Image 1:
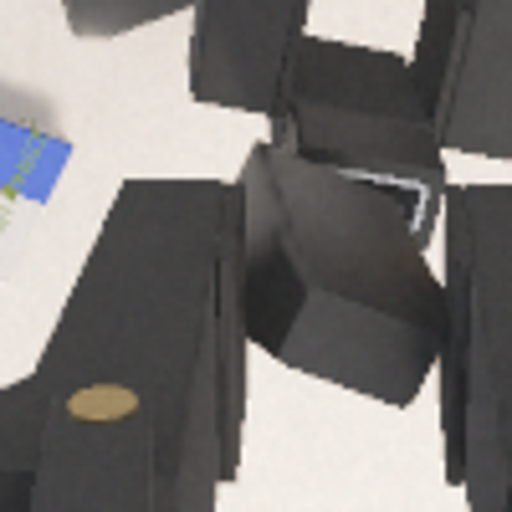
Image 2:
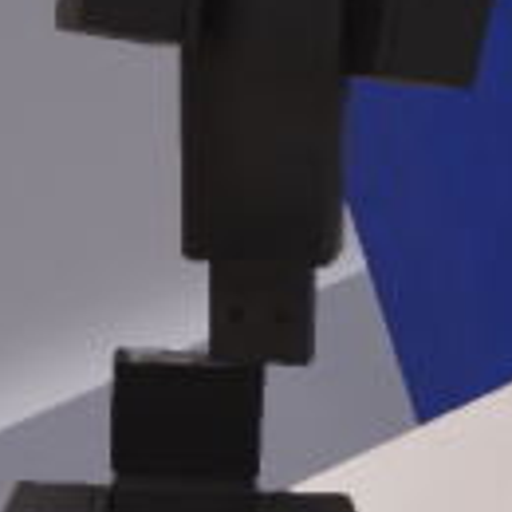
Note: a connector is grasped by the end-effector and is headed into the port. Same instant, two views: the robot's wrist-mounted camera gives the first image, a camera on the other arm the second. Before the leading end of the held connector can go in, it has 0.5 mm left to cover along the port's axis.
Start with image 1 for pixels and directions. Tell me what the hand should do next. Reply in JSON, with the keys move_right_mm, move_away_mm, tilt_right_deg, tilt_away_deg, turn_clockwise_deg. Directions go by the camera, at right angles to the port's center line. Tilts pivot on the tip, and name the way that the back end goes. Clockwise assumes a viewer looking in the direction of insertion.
{"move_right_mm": 7.2, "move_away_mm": 4.9, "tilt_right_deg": -4, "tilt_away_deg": 3, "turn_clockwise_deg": -13}
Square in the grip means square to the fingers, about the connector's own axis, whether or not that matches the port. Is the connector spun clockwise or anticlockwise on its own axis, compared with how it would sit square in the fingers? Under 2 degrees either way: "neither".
clockwise
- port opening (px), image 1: (364, 199)
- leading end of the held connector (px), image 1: (295, 174)
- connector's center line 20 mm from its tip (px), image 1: (318, 236)
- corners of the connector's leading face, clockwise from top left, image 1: (255, 137), (351, 177), (334, 211), (238, 172)
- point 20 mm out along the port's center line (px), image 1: (383, 275)
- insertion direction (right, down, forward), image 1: [-0.12, -0.41, 0.90]
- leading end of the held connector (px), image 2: (261, 359)
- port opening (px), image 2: (189, 357)
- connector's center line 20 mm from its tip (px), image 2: (264, 184)
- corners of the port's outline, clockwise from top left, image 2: (137, 351), (241, 356), (242, 363), (135, 359)
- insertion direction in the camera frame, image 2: [-0.05, 0.94, 0.33]
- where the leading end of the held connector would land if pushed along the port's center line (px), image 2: (261, 363)
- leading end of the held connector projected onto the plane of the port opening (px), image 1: (295, 173)
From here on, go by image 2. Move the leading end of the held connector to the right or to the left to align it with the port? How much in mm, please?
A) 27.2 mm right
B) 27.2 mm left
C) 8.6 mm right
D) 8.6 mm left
D
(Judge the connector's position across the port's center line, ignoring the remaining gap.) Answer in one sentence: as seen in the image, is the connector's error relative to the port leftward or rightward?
Its error is rightward.
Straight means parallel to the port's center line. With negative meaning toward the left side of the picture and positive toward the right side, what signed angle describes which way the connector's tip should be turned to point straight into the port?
-2°
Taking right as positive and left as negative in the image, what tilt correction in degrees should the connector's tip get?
-2°
